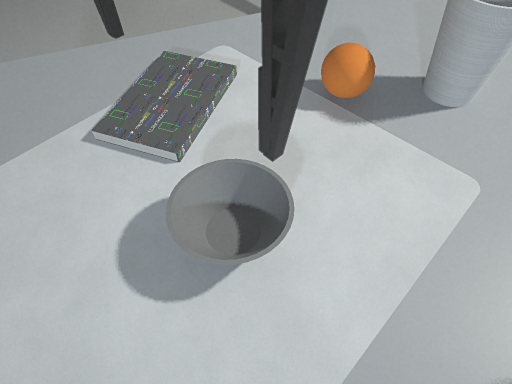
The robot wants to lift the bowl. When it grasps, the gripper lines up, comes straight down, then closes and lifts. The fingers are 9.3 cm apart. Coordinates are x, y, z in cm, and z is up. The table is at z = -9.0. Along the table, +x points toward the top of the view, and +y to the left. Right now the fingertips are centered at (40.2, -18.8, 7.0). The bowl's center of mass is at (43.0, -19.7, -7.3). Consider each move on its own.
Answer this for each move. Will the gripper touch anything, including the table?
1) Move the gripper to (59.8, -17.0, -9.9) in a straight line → Yes.
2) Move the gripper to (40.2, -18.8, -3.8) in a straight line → No.
